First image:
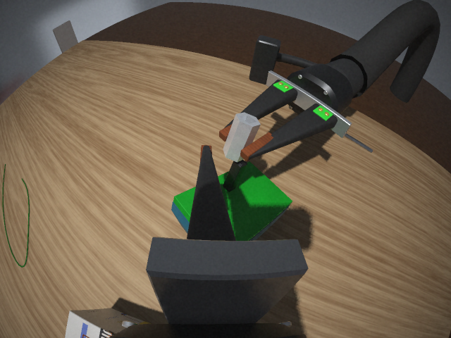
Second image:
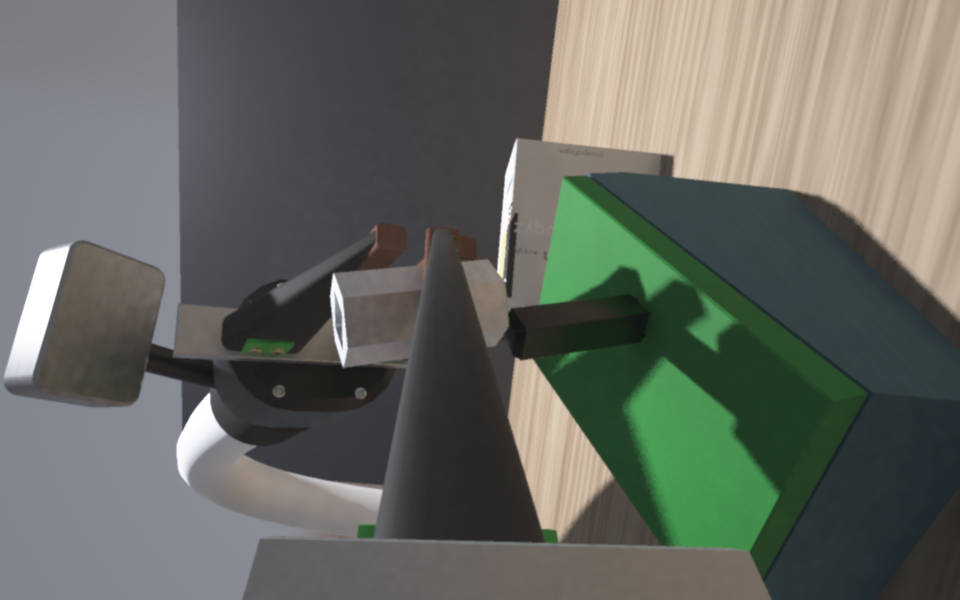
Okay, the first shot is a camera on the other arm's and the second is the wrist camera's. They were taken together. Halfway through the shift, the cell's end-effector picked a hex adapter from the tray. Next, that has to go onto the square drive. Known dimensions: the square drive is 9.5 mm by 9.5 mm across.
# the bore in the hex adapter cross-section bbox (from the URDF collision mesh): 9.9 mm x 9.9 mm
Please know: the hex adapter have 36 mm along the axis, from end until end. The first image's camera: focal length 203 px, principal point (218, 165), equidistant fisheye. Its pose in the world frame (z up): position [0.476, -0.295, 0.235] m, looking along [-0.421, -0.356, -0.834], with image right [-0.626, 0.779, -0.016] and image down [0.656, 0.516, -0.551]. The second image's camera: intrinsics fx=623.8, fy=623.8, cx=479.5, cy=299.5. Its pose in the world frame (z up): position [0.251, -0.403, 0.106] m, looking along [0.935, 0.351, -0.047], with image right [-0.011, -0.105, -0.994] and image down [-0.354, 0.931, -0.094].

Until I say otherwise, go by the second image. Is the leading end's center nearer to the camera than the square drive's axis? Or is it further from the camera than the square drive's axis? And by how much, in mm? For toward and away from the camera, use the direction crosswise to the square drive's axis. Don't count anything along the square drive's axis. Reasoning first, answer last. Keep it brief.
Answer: The second image: leading end at (492, 302), square drive at (509, 335)
The first image: leading end at (233, 154), square drive at (241, 160)
Let g be the gap along the axis, d the offset away from the second image's camera, and s the offset downward in the second image
s ≈ -8.1 mm
In the second image it looks 2.7 mm out along the axis: 0.92 g + 0.39 d + 0.01 s = 2.7
In the first image it looks 2.5 mm out along the axis: 0.8 g - 0.6 d + 0.09 s = 2.5
Solving: g = 3.4 mm, d = -0.9 mm
Answer: nearer, 0.9 mm
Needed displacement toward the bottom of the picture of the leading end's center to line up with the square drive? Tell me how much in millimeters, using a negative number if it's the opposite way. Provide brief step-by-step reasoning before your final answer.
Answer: Leading end at (492, 302), square drive at (509, 335)
Gap along the axis ≈ 3.4 mm
Pushed straight on, it lands at (506, 301)
Its miss has a component of 34.1 px toward the top of the picture
Scale that way ≈ 4.21 px/mm
Offset = 34.1 / 4.21 = 8.1 mm
Answer: 8.1
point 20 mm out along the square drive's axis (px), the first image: (249, 143)
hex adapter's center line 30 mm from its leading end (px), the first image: (245, 125)
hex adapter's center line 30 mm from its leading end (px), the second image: (365, 317)
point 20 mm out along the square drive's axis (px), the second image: (428, 346)
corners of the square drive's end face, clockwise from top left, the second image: (504, 312), (517, 331), (513, 358), (500, 339)
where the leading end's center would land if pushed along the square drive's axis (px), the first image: (232, 157)
